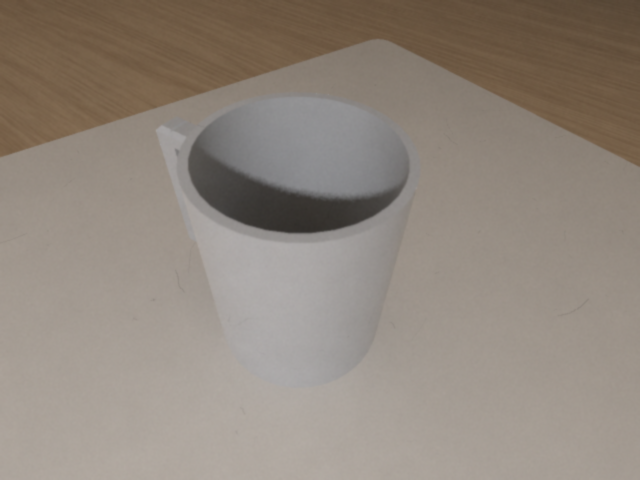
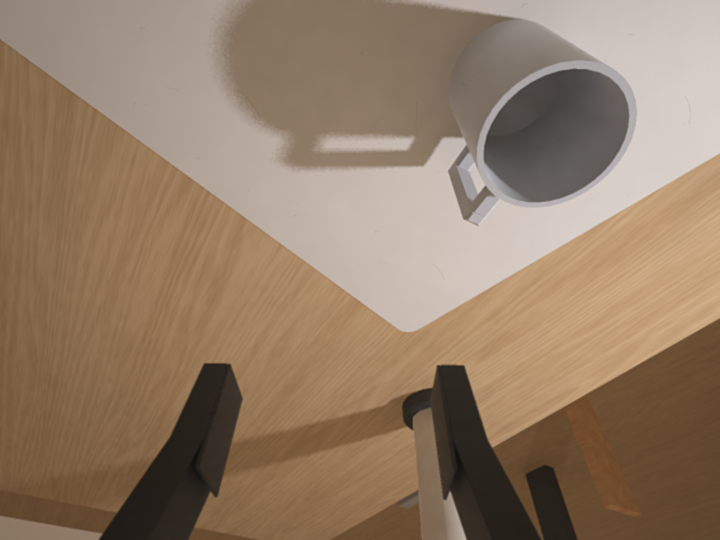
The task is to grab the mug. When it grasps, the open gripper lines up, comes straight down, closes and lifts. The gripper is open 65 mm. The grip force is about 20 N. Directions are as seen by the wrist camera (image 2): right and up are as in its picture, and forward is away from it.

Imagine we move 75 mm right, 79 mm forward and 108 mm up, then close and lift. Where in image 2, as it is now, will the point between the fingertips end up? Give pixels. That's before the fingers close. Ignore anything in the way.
(486, 135)

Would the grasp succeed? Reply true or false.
true
